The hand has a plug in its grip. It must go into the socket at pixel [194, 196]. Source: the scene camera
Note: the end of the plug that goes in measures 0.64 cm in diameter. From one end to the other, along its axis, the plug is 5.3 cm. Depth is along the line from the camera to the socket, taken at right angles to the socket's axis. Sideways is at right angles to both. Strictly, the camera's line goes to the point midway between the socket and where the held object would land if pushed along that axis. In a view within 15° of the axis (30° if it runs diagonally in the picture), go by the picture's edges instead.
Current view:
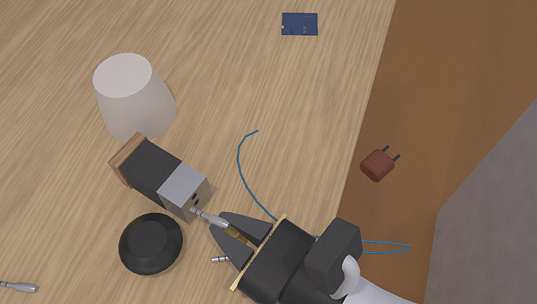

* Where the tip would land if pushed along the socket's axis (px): (184, 205)
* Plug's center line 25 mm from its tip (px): (208, 216)
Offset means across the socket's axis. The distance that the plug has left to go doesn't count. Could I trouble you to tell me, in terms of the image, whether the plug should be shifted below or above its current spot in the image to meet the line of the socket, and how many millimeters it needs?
Above, 14.5 mm
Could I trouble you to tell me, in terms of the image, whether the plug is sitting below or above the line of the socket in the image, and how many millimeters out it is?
Below, 14.5 mm
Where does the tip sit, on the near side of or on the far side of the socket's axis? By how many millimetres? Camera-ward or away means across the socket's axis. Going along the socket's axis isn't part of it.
Hard to tell from this view: probably between 11.0 mm to the near side and 2.0 mm to the far side. A closer look or another angle would help.
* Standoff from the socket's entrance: 8.7 mm
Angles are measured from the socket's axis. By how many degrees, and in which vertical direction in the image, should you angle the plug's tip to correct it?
8° up
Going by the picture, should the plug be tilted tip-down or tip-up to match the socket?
tip-up
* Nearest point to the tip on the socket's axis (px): (199, 200)
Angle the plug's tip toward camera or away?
toward
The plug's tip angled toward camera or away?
away
